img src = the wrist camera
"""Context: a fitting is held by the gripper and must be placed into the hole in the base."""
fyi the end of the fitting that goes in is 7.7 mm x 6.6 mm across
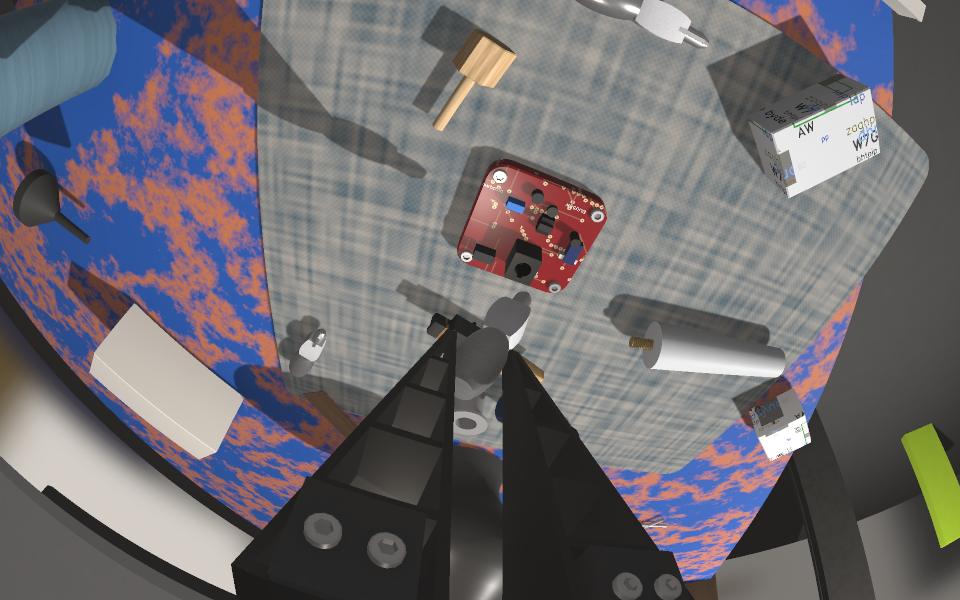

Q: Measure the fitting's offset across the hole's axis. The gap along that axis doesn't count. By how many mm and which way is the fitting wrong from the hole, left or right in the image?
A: 2 mm right

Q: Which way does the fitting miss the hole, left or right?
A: right

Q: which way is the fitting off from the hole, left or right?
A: right

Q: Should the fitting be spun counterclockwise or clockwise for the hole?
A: Clockwise

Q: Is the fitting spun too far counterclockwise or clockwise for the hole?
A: Counterclockwise

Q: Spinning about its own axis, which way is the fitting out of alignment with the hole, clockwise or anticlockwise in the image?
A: It's out anticlockwise.

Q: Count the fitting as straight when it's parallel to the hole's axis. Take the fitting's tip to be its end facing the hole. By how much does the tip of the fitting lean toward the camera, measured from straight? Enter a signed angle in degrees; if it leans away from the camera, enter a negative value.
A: -8°

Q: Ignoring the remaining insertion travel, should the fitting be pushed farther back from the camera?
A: Yes.

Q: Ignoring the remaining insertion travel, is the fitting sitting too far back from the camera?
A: No.

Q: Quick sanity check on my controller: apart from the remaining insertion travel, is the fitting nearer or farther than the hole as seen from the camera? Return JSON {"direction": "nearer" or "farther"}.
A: {"direction": "nearer"}

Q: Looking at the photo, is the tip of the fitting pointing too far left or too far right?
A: It's pointing too far right.

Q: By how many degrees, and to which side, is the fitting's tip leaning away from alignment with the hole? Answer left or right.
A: 19 degrees, right

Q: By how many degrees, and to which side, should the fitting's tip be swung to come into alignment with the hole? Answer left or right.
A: 19 degrees, left
